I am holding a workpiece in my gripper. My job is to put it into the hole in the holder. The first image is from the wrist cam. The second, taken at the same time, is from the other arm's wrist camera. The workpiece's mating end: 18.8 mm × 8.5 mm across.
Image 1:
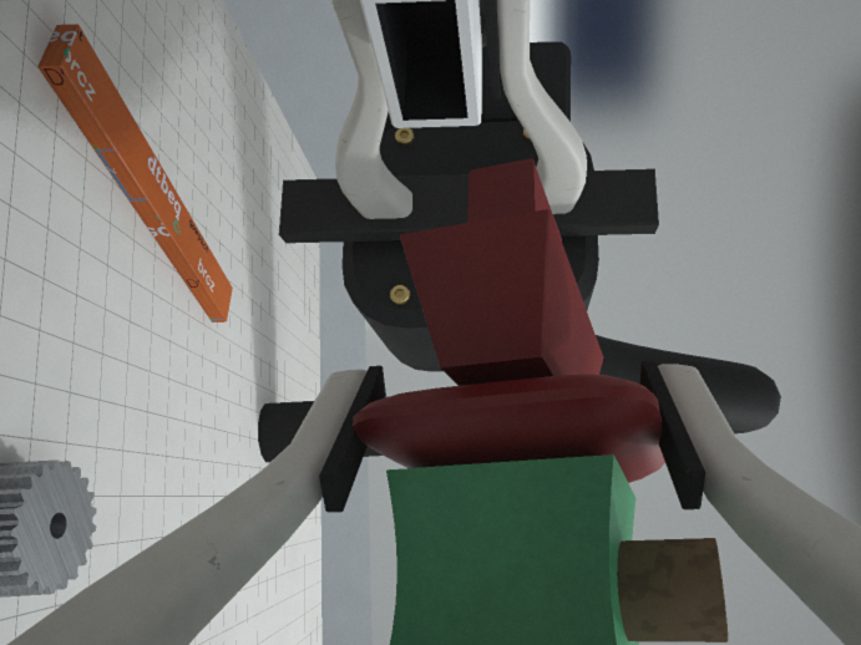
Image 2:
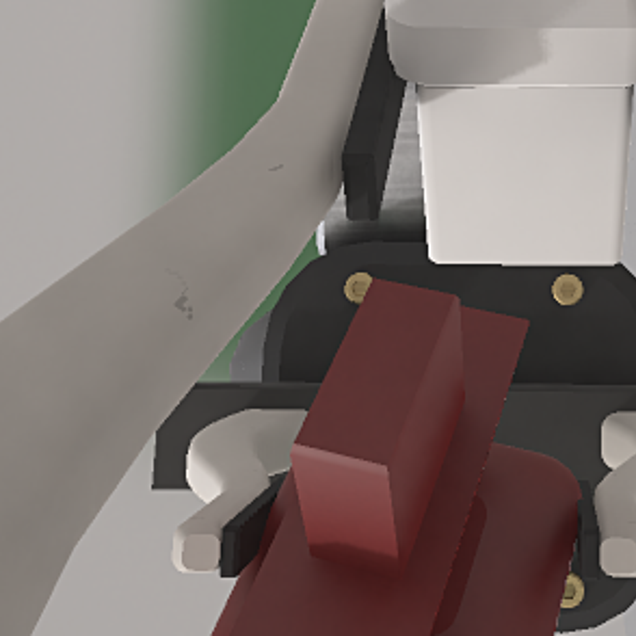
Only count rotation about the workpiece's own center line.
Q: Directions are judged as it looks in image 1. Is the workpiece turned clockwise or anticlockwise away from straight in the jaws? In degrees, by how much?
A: Anticlockwise, 14°
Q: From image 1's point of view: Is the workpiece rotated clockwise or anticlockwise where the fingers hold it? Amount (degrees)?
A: Anticlockwise, 14°
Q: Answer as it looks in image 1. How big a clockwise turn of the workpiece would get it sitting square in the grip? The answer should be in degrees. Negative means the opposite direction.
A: +14
